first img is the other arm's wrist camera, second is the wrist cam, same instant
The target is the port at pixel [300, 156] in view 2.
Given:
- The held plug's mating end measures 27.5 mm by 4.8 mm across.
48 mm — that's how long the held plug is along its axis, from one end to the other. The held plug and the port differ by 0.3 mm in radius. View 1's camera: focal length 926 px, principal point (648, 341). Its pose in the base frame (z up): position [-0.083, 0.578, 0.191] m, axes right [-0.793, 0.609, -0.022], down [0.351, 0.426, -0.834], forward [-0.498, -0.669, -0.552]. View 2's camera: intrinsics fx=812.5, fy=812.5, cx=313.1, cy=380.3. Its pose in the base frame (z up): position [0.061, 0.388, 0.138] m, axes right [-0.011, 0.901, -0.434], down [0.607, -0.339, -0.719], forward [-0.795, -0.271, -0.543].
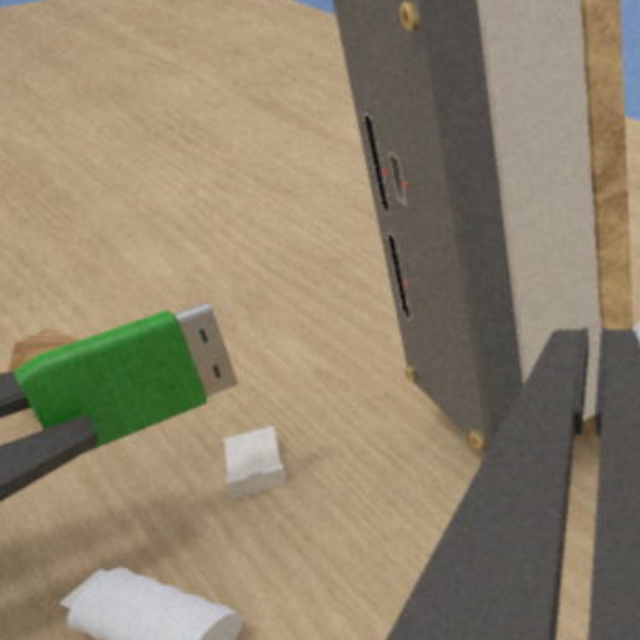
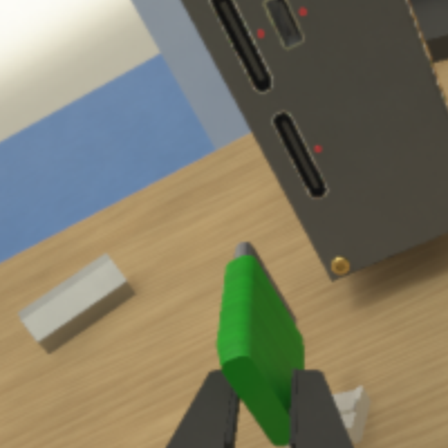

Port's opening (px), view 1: (399, 277)
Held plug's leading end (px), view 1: (223, 344)
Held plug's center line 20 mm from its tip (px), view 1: (149, 372)
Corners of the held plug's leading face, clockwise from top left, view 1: (206, 300), (211, 306), (239, 386), (234, 379)
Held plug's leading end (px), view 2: (266, 285)
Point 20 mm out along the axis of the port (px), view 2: (300, 184)
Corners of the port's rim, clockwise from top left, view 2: (270, 118), (287, 109), (329, 193), (313, 200)
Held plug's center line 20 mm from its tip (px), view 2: (265, 329)
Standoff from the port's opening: 49.2 mm
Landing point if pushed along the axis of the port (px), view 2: (273, 203)
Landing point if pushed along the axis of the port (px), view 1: (384, 287)
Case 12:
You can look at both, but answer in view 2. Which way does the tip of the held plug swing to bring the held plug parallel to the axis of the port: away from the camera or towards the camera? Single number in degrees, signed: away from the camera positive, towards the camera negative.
0
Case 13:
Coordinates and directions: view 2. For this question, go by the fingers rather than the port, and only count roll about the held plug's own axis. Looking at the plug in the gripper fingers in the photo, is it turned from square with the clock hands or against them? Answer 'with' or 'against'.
against
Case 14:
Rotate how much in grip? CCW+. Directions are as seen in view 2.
-26°
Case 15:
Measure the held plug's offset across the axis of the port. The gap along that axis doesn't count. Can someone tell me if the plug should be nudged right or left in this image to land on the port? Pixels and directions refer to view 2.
It should be nudged right.
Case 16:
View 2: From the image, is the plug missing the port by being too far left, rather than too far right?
Yes
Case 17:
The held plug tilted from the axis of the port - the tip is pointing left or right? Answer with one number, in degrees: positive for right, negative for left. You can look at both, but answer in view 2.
-1
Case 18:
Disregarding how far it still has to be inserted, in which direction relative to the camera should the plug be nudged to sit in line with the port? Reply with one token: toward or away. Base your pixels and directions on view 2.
toward
